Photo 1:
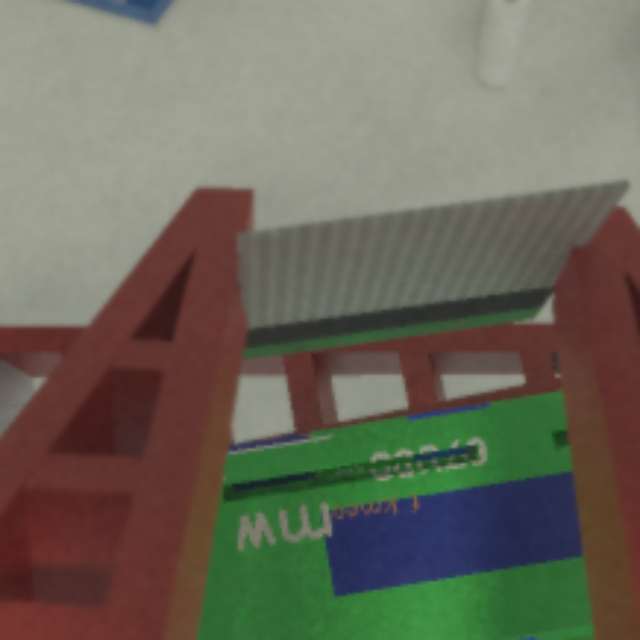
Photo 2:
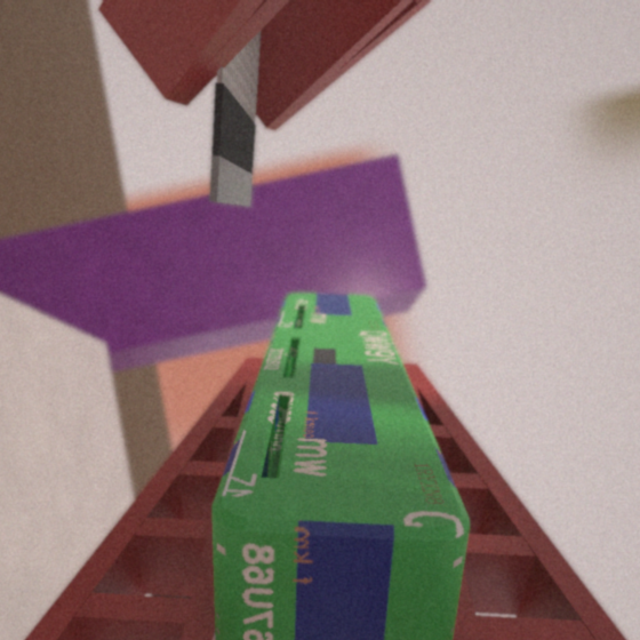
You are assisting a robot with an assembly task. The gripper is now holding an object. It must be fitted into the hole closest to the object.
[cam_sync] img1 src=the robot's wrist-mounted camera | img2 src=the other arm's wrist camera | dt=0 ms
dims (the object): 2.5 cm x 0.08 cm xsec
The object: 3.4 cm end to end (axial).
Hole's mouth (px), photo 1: (350, 472)
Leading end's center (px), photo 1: (387, 335)
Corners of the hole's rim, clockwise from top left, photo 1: (221, 485), (477, 443), (480, 459), (224, 501)
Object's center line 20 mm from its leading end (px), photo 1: (412, 269)
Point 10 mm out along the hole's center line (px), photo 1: (351, 450)
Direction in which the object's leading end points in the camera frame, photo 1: [-0.01, 0.21, 0.98]
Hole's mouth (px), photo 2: (277, 428)
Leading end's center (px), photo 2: (233, 204)
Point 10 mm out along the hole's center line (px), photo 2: (279, 349)
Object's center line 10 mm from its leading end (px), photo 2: (239, 107)
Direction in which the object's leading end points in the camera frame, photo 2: [-0.09, 0.94, 0.31]
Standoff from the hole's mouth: 0.0257 m
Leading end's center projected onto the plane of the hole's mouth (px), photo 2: (235, 414)
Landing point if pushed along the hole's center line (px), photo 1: (380, 410)
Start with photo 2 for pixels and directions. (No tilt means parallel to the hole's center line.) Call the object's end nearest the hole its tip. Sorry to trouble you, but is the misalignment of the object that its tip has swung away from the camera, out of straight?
No
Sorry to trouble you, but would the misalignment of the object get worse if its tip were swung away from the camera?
No
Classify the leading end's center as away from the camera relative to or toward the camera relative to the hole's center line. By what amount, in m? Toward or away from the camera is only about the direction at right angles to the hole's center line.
0.0046 m away
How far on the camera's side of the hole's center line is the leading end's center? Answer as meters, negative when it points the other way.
-0.0046
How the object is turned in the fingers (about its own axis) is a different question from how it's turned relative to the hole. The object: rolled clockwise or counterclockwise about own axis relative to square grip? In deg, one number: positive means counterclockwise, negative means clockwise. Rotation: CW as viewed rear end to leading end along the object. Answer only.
12
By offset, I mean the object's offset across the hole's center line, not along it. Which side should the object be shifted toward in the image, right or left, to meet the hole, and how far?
Right, 5.3 mm
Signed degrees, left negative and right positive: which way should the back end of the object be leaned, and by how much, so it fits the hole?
-4°
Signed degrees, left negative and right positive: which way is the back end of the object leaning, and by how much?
+4°
